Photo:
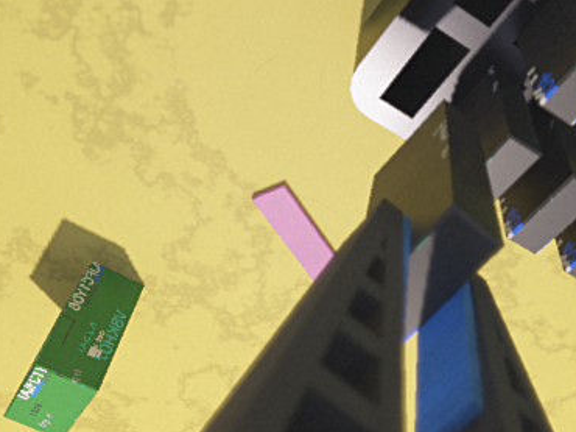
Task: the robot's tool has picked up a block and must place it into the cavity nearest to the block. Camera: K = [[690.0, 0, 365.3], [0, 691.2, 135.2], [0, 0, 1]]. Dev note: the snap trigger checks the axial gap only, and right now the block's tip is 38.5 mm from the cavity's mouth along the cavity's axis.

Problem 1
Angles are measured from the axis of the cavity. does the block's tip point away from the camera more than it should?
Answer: yes
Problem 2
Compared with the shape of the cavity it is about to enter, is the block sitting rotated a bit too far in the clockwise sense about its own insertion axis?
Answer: Yes
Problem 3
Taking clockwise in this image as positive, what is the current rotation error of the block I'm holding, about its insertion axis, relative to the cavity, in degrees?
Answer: +5°
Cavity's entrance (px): [423, 74]
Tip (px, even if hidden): [424, 150]
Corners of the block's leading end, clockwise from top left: [444, 101], [473, 125], [406, 196], [378, 173]
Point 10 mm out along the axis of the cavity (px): [424, 91]
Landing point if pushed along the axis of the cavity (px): [421, 77]
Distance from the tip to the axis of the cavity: 1 mm
